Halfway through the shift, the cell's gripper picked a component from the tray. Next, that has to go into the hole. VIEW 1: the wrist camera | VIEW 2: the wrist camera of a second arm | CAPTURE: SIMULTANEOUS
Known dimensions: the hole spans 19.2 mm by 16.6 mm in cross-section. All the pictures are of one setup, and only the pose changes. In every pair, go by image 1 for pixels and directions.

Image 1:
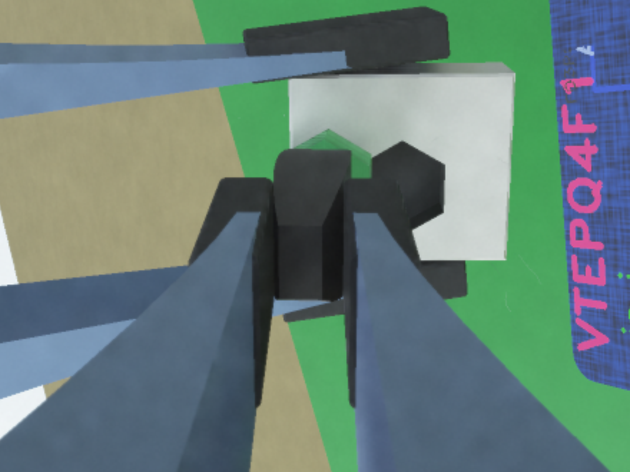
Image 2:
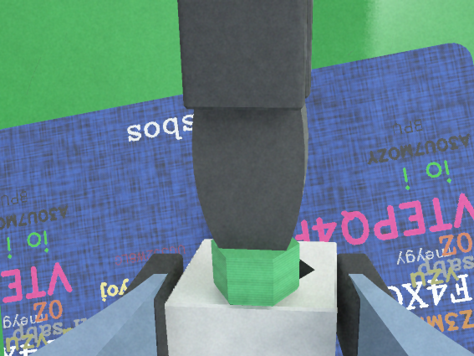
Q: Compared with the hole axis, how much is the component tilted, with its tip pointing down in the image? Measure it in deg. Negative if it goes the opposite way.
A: 0
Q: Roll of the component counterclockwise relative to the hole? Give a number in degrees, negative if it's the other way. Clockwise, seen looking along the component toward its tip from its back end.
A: -1
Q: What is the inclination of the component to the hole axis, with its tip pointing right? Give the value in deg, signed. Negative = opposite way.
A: 4
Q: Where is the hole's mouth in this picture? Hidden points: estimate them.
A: x=401, y=189
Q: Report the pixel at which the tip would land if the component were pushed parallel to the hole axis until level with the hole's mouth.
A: x=328, y=175

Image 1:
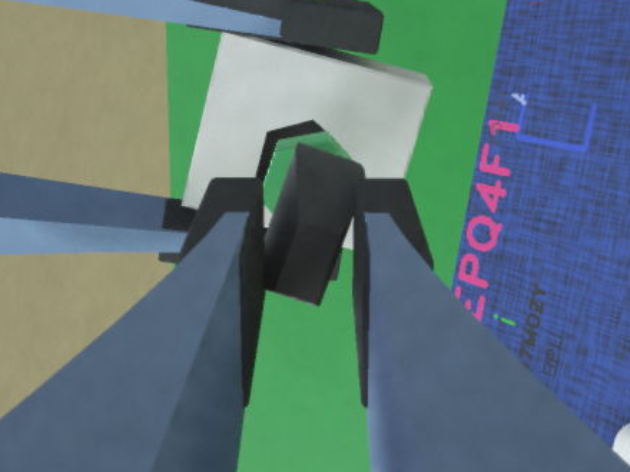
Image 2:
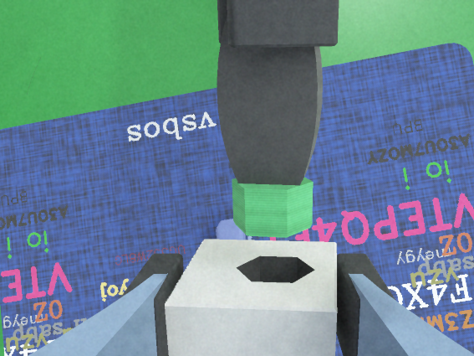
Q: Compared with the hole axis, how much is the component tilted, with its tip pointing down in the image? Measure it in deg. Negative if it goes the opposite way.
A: 0
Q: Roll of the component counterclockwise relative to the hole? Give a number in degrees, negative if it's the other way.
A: -4
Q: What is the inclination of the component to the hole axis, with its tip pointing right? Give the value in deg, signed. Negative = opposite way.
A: 0
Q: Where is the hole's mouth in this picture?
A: x=301, y=164
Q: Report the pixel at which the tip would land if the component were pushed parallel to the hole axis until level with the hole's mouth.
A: x=311, y=163

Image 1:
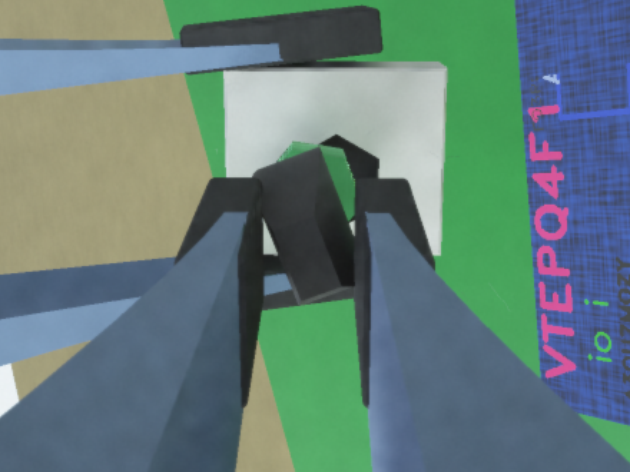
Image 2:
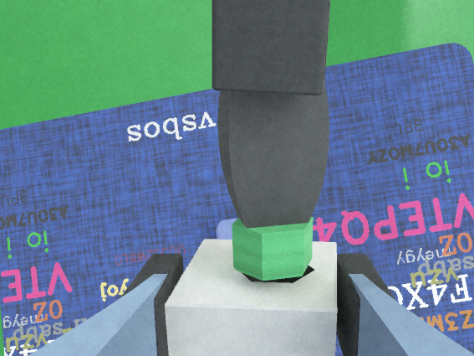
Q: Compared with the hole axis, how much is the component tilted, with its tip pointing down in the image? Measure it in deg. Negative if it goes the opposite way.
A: 0
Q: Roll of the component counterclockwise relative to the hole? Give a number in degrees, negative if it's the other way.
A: 21
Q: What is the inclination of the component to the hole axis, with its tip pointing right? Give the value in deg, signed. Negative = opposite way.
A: 0
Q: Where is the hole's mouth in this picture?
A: x=336, y=182
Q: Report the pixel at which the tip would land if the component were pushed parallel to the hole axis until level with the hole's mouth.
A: x=311, y=182
